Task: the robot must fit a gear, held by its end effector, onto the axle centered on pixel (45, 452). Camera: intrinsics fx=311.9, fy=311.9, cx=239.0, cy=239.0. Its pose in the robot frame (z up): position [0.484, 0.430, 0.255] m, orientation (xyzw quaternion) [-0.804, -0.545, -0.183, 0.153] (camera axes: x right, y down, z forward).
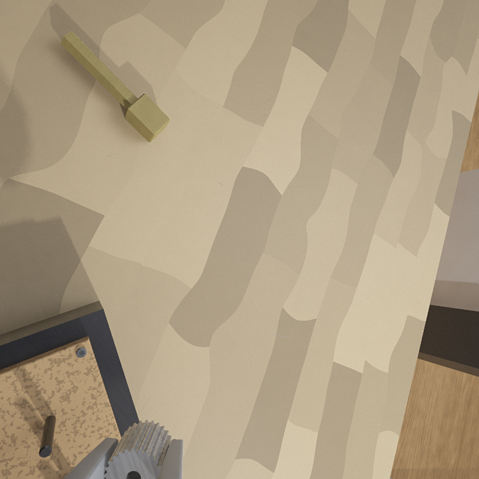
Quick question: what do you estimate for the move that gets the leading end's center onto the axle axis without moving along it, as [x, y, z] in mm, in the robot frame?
[-16.1, -39.4, 0.0]
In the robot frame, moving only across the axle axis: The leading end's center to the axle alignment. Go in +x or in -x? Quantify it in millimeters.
-x, 16.1 mm
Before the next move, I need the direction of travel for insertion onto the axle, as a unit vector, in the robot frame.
[0.00, 0.00, -1.00]
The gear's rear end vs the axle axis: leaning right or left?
left
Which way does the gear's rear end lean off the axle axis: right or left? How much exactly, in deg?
left, 27°
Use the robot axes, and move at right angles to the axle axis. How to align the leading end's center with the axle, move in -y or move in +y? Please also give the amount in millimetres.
-y, 39.4 mm
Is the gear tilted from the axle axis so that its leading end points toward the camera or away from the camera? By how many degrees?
toward, 1°
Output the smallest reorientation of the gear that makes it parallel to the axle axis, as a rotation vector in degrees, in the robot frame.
[-26, 6, 0]
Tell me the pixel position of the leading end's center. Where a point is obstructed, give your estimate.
(147, 445)
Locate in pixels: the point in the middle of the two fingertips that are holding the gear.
(144, 447)
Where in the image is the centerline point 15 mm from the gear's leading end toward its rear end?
(137, 469)
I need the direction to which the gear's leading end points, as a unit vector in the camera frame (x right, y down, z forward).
[-0.01, -0.02, 1.00]
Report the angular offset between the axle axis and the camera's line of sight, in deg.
28°
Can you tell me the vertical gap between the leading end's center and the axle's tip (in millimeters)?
16.6 mm
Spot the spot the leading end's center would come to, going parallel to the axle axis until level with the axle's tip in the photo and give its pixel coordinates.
(140, 428)
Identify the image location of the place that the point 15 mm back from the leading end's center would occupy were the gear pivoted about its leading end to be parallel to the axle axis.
(153, 464)
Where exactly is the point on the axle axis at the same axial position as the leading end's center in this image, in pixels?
(41, 474)
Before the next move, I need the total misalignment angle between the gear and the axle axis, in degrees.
27°
